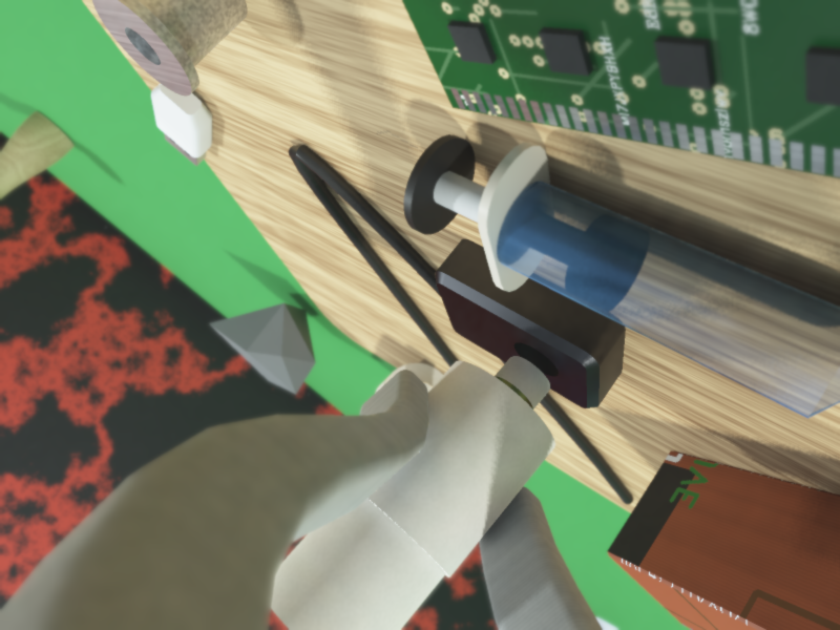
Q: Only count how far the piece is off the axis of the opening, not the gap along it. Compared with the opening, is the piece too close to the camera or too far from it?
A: Too far
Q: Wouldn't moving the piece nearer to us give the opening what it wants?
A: Yes
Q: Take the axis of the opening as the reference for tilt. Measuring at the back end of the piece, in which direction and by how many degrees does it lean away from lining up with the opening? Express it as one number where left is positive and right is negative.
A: +4°
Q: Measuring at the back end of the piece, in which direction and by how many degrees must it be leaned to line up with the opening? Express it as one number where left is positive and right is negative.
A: -4°
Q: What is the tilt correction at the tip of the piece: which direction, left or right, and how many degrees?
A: Left, 4°
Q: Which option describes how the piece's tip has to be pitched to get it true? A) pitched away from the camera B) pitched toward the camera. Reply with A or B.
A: B
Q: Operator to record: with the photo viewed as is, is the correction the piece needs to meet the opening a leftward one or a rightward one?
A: Leftward
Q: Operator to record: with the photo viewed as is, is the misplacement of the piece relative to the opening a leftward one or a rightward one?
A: Rightward
